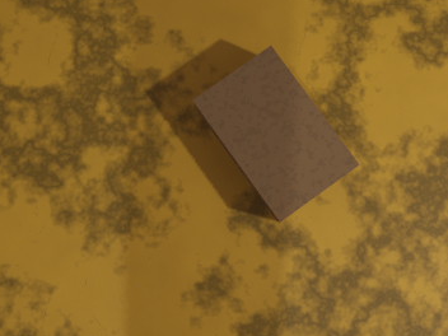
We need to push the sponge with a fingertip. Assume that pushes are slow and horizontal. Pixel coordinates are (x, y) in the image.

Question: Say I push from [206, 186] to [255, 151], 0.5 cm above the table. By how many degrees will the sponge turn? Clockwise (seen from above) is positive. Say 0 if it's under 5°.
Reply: 0
